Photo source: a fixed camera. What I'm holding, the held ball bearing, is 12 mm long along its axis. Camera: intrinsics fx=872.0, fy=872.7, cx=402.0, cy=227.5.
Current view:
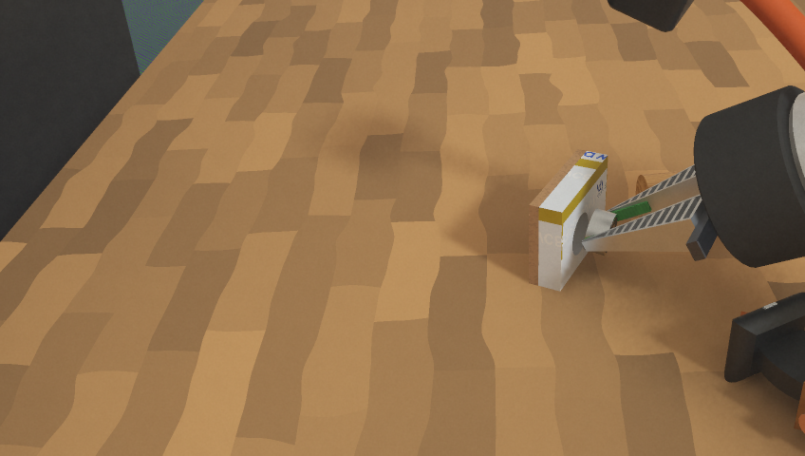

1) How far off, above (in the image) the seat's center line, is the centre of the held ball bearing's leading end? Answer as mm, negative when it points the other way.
3.9
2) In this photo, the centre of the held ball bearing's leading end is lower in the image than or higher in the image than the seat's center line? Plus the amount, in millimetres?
Higher, 3.9 mm
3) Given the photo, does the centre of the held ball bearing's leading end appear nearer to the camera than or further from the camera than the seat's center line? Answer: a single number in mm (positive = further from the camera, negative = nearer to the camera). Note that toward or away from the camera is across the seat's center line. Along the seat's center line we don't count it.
-1.2
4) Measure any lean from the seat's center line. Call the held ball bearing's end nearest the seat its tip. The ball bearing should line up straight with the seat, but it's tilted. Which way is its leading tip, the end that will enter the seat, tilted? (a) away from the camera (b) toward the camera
b
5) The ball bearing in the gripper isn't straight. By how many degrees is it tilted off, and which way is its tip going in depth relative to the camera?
7°, tip toward the camera
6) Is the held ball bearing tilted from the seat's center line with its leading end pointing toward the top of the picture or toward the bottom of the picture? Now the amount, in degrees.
Up, 4°
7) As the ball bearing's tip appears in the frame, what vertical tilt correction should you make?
Tip tilted down
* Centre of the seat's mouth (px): [580, 233]
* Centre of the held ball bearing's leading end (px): [590, 228]
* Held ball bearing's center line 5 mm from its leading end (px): [599, 231]
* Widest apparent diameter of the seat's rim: 44 px
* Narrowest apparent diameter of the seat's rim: 13 px
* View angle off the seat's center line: 73°
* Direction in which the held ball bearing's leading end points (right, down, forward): [-0.89, -0.29, 0.35]
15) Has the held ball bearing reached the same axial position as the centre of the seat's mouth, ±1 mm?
No
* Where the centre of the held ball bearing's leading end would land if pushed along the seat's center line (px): [581, 226]
